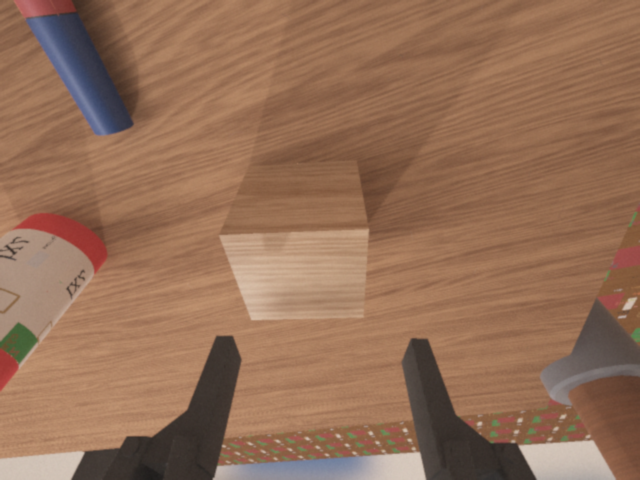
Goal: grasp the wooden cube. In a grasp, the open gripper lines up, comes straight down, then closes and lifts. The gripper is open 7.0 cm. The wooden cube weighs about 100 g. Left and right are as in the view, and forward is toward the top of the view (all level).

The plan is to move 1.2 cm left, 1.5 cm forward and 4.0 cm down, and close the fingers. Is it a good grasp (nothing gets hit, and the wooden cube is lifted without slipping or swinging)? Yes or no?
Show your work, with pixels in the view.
Open fingertips: (225, 255) and (369, 257)
Their height above the table: 3.7 cm
Way in: clear.
The fingers overlap it by 1.8 cm from their tips.
Width at the pads: 5.6 cm
Once gripped, the pads press on it head-on.
Weight: about 100 g
Center of mass: (304, 239), 0.3 cm horizontally from the middle of where it's gripped
The pads can hold that.
Answer: Yes

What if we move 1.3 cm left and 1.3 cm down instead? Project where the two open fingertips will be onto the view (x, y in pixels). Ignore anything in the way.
(215, 320) and (370, 323)

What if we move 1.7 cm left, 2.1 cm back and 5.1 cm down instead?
(236, 286) and (352, 287)

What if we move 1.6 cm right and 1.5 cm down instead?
(279, 318) and (433, 320)

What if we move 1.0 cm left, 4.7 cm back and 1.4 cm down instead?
(241, 366) and (366, 368)

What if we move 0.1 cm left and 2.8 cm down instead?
(247, 294) and (390, 296)

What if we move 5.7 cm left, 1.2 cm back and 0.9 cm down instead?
(126, 341) and (275, 343)

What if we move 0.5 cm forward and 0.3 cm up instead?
(233, 349) and (410, 352)

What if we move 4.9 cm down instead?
(258, 264) and (386, 265)
